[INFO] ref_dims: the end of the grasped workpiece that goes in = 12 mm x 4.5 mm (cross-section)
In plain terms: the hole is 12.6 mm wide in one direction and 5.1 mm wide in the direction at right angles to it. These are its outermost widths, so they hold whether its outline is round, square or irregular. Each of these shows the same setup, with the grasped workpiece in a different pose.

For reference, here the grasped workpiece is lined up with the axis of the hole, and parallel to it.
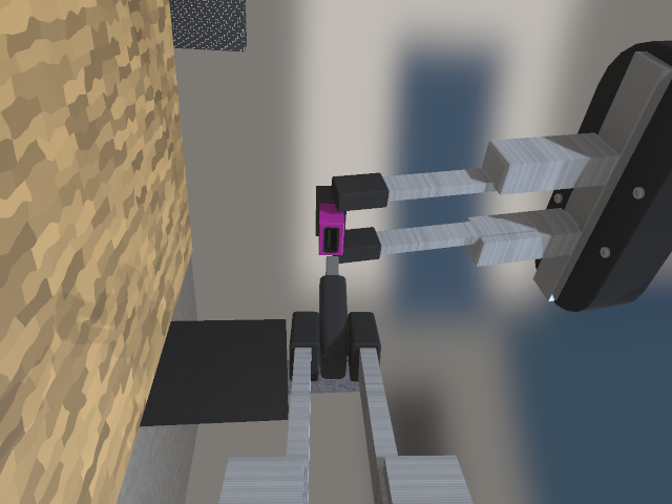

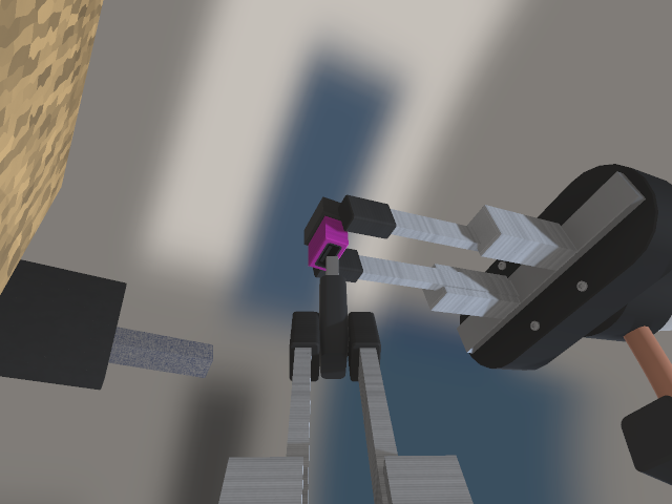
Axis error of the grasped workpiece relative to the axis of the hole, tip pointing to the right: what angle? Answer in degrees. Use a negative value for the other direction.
0.8

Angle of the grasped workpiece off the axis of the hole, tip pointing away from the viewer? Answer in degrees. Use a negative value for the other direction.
1.3

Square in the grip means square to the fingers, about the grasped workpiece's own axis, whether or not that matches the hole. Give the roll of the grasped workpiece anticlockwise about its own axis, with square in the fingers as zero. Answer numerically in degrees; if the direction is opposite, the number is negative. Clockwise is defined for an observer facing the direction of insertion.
0.0

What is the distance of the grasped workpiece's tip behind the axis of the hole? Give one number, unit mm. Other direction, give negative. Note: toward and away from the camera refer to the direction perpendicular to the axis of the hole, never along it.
-3

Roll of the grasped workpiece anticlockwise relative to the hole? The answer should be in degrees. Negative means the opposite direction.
22.7

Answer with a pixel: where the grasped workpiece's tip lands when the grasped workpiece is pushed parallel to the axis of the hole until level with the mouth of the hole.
(331, 250)

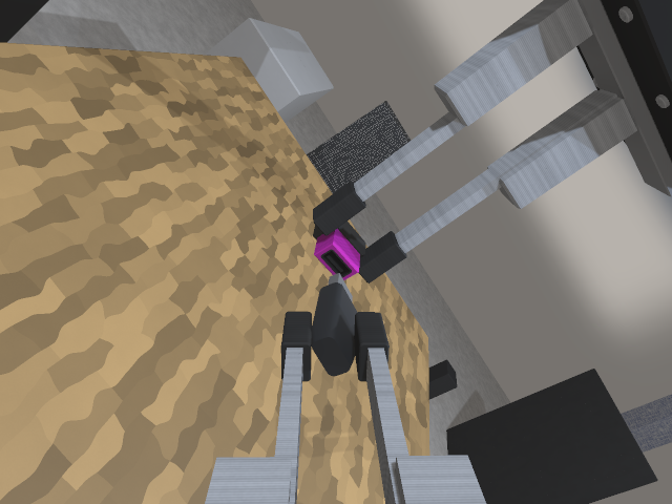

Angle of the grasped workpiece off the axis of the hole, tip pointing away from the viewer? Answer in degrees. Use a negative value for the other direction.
8.5

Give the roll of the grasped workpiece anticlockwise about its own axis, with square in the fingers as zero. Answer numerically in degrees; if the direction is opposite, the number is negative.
28.5

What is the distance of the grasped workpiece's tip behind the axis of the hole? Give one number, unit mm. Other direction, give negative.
3

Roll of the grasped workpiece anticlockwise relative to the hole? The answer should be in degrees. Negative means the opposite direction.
-10.6

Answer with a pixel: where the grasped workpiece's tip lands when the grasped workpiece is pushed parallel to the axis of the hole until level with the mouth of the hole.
(342, 271)

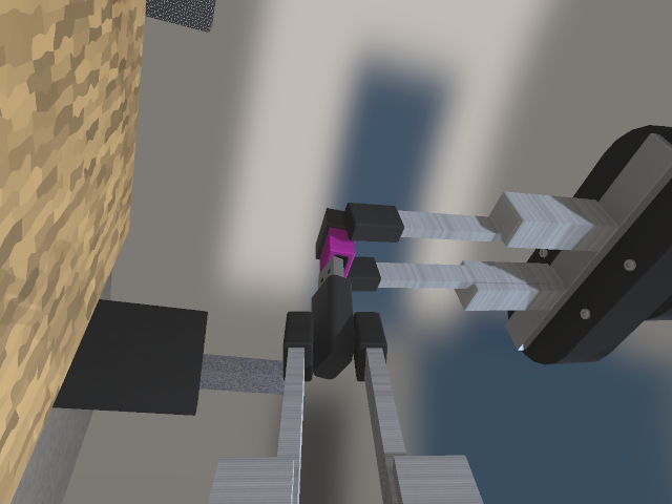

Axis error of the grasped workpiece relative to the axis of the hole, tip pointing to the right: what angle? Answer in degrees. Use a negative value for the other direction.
0.0

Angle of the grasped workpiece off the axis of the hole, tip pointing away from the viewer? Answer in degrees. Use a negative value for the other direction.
0.0

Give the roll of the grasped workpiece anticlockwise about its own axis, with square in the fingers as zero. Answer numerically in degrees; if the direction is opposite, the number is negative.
-26.9

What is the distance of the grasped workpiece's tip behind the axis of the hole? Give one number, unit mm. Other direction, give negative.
-2

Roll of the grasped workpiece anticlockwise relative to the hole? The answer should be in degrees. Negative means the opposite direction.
-15.1

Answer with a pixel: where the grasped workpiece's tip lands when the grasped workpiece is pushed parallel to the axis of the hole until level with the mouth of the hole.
(330, 264)

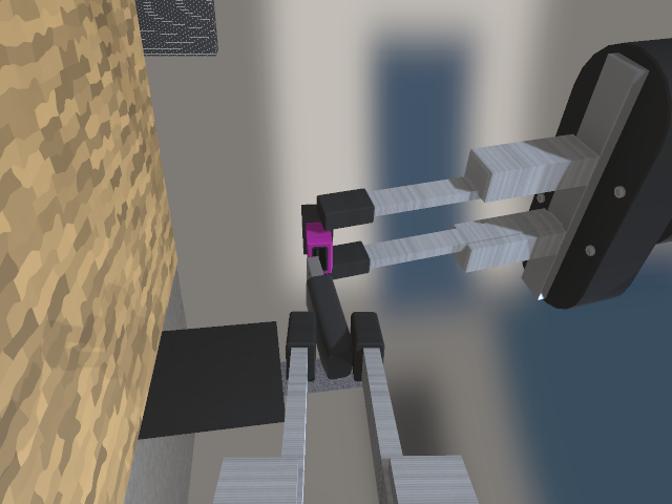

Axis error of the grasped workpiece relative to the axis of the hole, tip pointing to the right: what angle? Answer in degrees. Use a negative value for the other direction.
-8.5

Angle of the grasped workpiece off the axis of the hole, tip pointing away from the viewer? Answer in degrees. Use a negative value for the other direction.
-0.9

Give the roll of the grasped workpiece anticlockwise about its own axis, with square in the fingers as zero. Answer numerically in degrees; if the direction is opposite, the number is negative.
0.0

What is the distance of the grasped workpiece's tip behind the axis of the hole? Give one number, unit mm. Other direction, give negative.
-6

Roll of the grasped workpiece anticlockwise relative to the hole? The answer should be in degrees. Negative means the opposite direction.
-1.7

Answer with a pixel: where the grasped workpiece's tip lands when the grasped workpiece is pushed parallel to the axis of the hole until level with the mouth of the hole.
(310, 249)

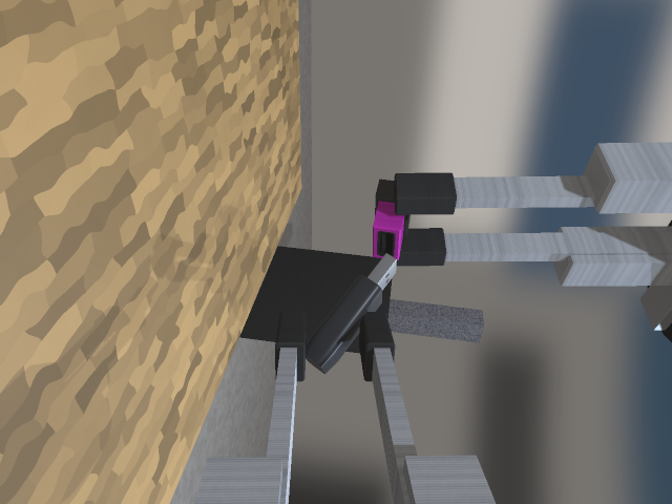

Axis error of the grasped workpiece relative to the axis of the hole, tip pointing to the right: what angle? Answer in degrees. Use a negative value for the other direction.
24.5

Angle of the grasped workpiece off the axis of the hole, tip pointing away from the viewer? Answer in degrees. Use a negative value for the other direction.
-17.0

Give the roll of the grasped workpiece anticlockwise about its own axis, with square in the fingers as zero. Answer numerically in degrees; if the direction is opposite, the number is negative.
9.7

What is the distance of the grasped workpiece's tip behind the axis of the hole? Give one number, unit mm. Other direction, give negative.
1

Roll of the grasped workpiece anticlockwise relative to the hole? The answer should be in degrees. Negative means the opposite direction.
-4.5

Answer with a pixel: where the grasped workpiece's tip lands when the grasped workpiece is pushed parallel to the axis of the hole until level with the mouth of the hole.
(394, 247)

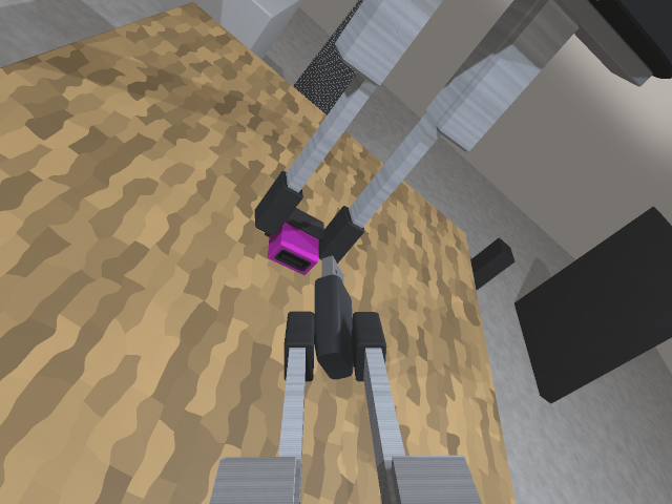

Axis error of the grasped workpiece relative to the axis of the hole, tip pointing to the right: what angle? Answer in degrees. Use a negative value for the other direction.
0.3

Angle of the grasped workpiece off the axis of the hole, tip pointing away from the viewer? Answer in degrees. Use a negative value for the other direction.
1.7

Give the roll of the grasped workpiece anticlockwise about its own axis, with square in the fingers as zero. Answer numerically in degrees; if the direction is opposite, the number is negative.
23.3

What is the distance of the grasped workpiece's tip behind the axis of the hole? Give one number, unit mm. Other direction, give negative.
-1

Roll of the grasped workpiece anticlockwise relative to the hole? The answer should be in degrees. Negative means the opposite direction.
-32.3

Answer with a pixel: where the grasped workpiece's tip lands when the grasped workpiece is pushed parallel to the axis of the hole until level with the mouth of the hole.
(332, 258)
